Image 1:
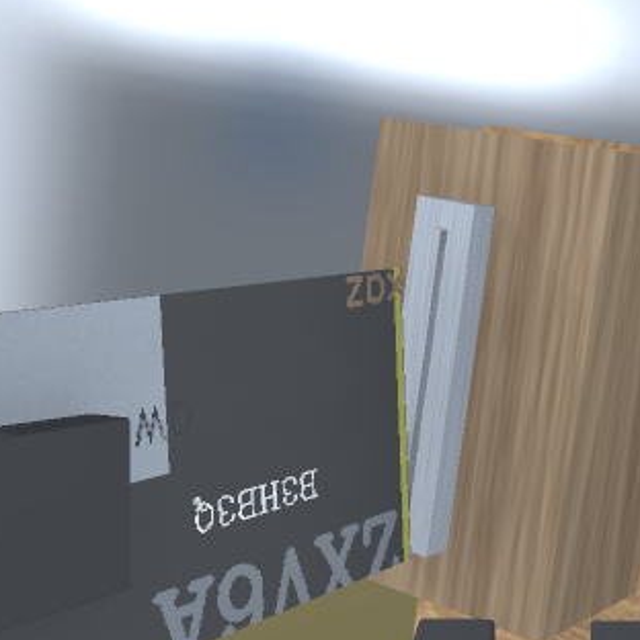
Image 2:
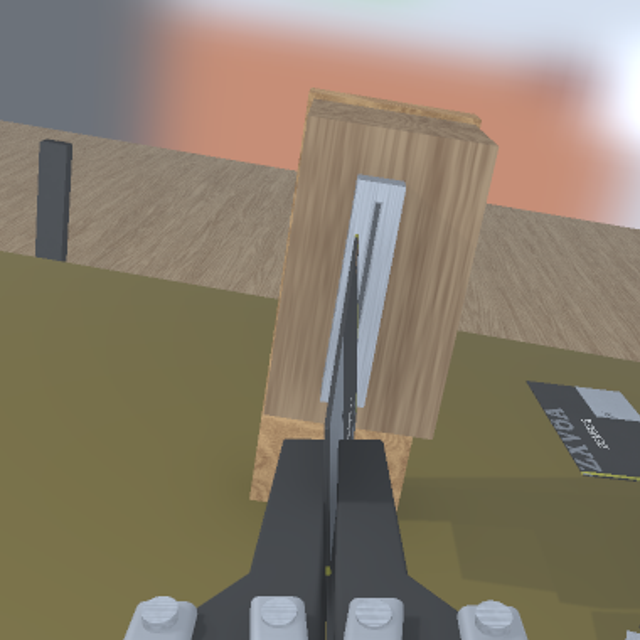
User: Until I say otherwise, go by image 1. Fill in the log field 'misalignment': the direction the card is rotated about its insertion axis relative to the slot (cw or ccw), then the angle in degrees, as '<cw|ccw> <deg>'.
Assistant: ccw 9

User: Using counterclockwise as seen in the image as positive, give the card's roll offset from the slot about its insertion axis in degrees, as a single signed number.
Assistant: 9

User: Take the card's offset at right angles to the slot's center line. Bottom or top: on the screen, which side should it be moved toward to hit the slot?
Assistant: top

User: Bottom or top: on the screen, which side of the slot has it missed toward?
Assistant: bottom

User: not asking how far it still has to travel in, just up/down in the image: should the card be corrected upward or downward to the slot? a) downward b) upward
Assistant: b

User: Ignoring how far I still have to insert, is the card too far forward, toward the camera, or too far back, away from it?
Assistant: It's too far back.

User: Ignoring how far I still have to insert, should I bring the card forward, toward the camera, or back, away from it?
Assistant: I should bring it forward.

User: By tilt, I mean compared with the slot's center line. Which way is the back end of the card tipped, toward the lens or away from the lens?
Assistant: Away from the lens

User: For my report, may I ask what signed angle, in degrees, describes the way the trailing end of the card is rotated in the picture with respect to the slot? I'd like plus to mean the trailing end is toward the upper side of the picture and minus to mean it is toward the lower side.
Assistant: -3°

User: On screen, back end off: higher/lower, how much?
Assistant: Lower, 3°
